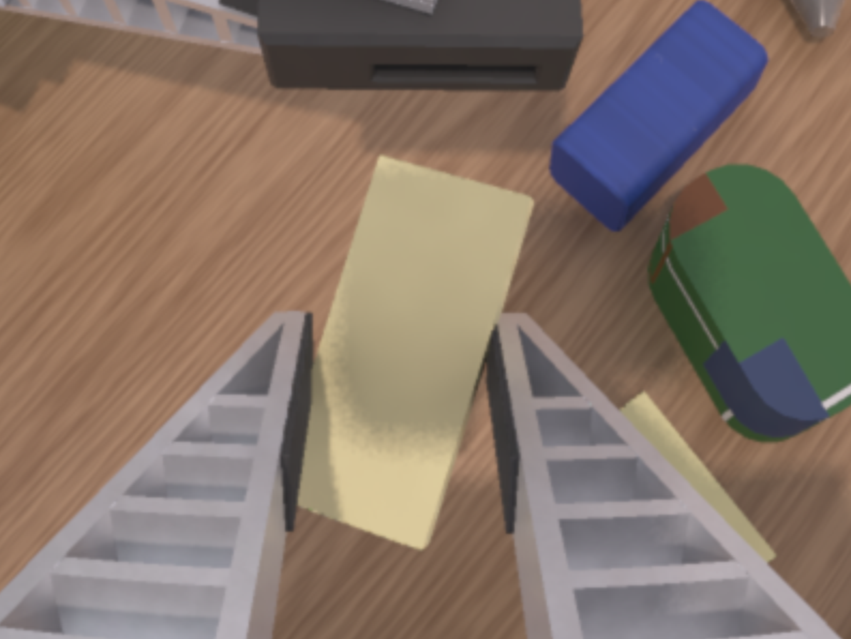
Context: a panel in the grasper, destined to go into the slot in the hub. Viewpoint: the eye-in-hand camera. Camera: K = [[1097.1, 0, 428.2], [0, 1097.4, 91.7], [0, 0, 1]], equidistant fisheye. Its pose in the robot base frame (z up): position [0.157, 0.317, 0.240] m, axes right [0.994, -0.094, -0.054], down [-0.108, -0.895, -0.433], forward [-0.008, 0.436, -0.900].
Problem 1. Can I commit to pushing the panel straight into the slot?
Not yet. Tilt the panel's rear end 17.4° right and 11.4° toward the camera, pivoting on its leading end. Turn it 11.7° clockwise, as seen from its rear end. Then slide it straight in.

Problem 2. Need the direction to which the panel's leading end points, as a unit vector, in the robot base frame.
[0.39, 0.89, 0.23]

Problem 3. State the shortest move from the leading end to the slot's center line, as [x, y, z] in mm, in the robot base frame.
[-0.1, 0.0, -0.3]

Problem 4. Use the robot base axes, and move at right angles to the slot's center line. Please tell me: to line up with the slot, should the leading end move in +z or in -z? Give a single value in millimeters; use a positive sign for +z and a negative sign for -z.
-0.3

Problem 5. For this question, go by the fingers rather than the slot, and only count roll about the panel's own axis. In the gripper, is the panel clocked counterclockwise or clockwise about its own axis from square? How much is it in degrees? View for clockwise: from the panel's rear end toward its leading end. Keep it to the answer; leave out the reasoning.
13.5° counterclockwise

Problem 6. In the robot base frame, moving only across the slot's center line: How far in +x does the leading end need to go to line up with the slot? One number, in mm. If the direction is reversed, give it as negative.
-0.1

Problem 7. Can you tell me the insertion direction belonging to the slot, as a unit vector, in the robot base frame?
[0.10, 0.99, 0.05]

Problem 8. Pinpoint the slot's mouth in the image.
(455, 73)

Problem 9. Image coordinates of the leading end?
(456, 177)

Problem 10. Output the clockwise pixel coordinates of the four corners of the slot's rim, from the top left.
(373, 65), (538, 67), (533, 81), (374, 80)

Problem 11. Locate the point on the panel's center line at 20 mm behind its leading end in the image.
(411, 325)

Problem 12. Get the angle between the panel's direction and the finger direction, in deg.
65.1

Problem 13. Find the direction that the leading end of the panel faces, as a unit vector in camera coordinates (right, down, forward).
[0.29, -0.94, 0.18]

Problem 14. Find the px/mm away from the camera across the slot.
3.0

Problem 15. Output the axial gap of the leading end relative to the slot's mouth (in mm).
14.8

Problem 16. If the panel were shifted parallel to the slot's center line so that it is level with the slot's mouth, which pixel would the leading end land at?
(455, 73)

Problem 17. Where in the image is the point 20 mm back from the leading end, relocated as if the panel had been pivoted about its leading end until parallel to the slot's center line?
(458, 330)

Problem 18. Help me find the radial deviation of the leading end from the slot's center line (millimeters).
0.3
